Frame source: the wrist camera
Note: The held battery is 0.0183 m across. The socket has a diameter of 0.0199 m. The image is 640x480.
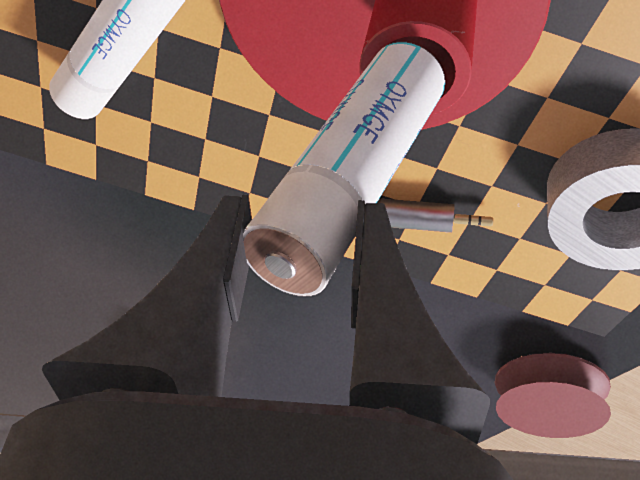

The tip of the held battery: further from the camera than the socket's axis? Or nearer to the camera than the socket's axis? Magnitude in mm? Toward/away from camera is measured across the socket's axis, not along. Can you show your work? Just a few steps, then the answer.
Tip at [408, 76], socket at [414, 72]
Gap along the axis ≈ 3.2 mm
Pushed straight in, it lands at [409, 68]
Its miss has a component of 3.1 px nearer to the camera
Scale that way ≈ 3.49 px/mm
Offset = 3.1 / 3.49 = 0.9 mm
Answer: 0.9 mm nearer
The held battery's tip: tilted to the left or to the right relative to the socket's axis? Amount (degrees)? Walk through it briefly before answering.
Tip at [408, 76]
50 mm back along its center line: [317, 210]
If it were straight, that would be at [381, 227]
The difference has a component of 66.1 px to the left
At about 5.1 px/mm, that's 66.1 / 5.1 = 13.0 mm
Its rear end leans asin(13.0 / 50) = 15° that way, so its tip points to the right
Answer: 15° right
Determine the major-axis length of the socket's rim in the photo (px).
82
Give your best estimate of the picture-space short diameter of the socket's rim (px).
68
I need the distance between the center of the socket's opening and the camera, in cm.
18.0 cm
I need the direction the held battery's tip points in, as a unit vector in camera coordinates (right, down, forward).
[0.43, -0.67, 0.60]
